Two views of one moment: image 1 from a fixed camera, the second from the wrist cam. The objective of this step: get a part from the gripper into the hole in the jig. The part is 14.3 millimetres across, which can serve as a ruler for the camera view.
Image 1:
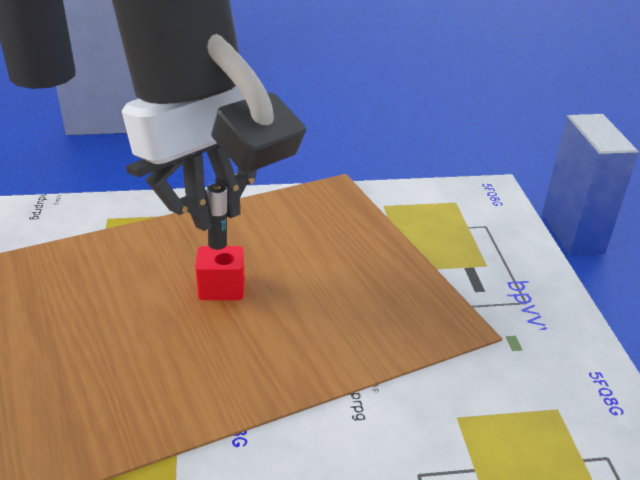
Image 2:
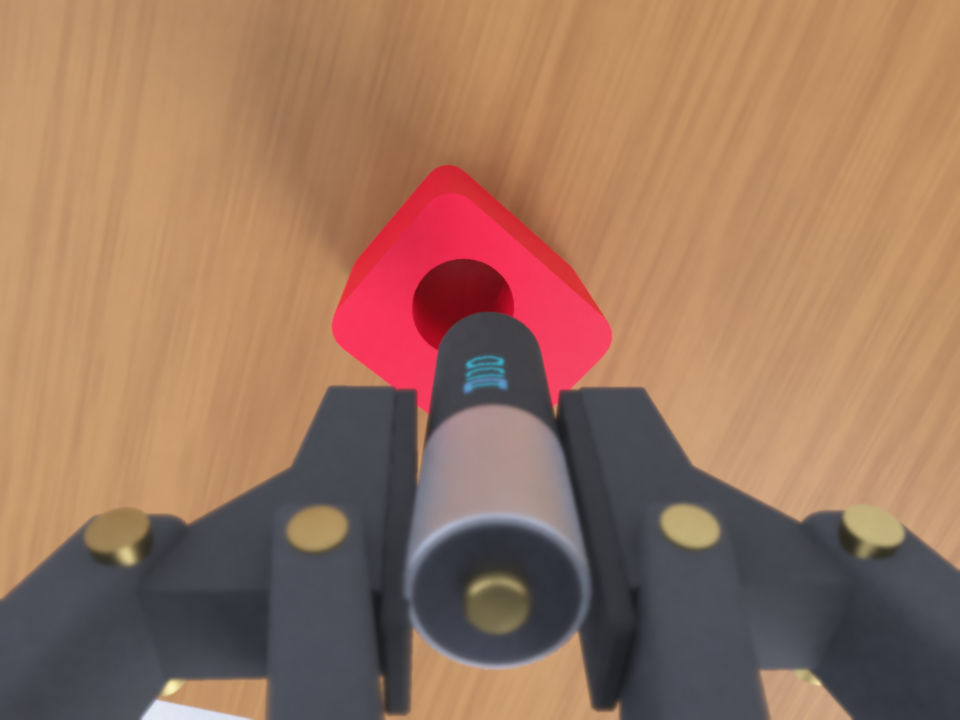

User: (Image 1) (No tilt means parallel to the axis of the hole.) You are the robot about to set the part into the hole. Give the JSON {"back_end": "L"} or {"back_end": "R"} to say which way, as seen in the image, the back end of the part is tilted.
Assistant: {"back_end": "R"}
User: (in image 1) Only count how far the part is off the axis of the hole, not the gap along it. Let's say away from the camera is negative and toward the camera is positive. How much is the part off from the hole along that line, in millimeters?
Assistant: -0.8 mm
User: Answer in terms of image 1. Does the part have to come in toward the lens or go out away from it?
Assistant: in
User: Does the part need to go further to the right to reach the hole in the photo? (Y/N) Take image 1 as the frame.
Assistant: Y
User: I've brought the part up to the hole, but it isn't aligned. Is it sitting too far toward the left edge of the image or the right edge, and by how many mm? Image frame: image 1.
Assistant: The left edge, 4.4 mm
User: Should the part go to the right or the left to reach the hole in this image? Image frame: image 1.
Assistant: The right
